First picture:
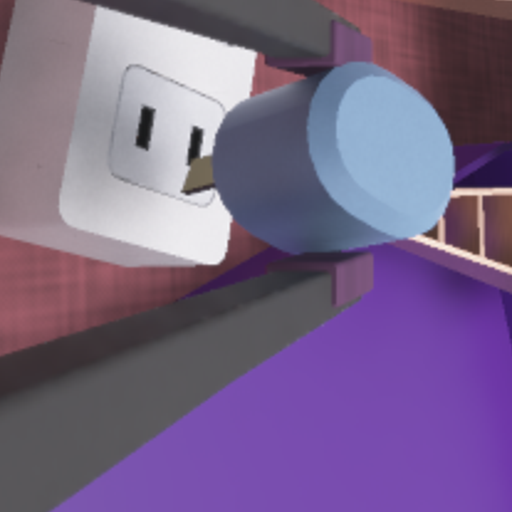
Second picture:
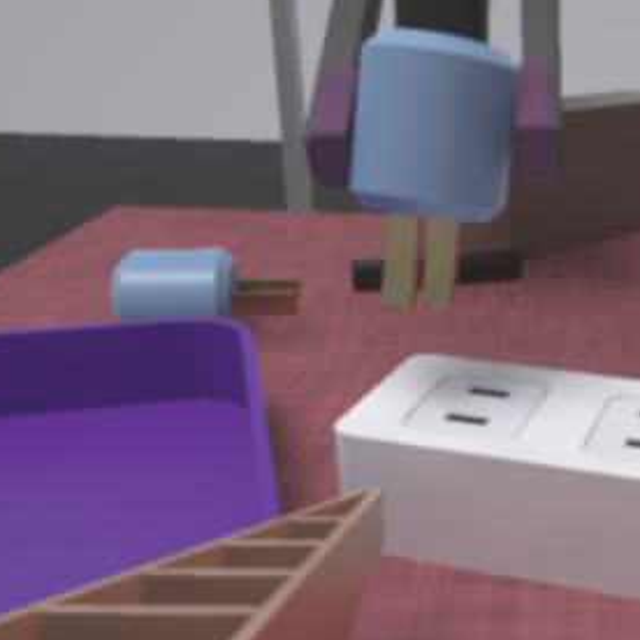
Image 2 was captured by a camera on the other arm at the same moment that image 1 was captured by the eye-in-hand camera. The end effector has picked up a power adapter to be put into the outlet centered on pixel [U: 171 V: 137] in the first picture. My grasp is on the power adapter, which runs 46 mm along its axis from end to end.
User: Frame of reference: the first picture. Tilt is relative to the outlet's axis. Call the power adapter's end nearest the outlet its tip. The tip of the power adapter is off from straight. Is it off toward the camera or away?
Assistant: away
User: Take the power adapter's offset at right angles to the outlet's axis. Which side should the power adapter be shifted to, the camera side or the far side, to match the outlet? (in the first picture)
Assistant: The far side, 6 mm.
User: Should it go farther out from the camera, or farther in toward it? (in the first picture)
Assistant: Farther out from the camera, 6 mm.
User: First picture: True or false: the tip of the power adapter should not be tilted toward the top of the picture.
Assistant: False
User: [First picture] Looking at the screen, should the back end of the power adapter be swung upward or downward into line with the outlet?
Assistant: downward
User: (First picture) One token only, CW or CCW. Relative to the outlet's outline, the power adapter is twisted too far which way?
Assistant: CW
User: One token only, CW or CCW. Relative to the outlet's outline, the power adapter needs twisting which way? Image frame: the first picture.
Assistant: CCW
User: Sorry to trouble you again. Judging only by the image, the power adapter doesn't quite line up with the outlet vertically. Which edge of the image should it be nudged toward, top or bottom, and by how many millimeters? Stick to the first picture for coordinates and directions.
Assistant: Top, 11 mm
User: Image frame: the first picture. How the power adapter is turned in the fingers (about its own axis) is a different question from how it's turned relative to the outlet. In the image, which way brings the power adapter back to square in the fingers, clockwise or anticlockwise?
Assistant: anticlockwise
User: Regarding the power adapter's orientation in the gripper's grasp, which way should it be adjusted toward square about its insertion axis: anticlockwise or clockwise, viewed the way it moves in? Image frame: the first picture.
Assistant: Anticlockwise
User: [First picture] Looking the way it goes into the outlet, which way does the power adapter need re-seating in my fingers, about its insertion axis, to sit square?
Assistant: Counterclockwise
